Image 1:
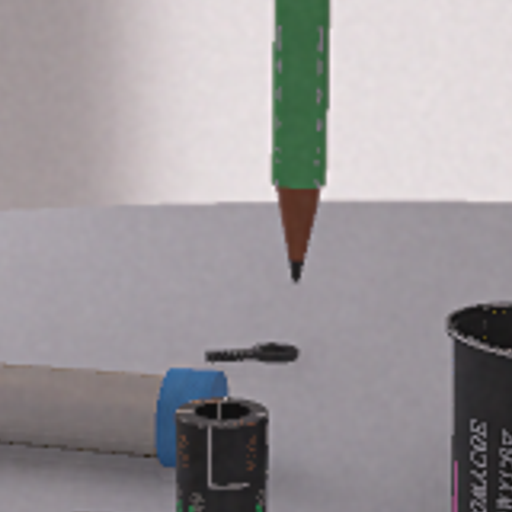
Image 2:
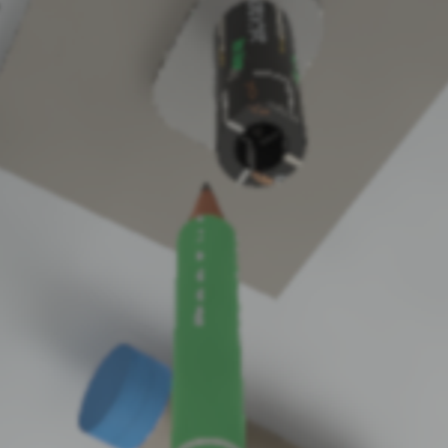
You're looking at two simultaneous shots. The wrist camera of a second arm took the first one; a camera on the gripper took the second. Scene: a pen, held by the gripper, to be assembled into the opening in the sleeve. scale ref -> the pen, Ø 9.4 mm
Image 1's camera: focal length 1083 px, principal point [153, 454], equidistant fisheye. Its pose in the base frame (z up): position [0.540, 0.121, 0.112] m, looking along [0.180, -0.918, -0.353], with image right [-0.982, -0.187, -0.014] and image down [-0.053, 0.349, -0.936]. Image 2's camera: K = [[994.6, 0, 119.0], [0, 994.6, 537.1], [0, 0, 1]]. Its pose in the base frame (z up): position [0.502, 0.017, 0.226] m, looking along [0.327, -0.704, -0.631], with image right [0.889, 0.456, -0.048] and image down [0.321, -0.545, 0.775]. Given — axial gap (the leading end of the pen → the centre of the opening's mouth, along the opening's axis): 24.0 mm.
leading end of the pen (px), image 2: [206, 184]
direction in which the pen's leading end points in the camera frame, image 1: [0.00, 0.93, 0.37]
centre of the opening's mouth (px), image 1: [222, 410]
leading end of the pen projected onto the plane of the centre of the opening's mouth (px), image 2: [205, 111]
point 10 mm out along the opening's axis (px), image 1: [222, 357]
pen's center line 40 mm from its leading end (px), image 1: [301, 48]
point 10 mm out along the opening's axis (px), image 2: [263, 176]
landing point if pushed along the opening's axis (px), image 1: [292, 416]

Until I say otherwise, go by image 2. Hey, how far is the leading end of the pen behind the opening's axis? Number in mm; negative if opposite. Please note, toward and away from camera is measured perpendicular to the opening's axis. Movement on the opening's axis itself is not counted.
-8.1
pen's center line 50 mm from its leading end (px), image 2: [207, 381]
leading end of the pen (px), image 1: [295, 283]
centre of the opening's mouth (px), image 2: [261, 147]

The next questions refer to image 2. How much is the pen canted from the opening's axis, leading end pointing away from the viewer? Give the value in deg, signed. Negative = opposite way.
1.3

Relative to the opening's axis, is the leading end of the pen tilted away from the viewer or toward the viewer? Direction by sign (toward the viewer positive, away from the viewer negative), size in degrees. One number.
-1.3

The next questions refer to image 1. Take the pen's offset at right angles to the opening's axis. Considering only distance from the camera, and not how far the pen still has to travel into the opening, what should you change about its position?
Move it farther from the camera
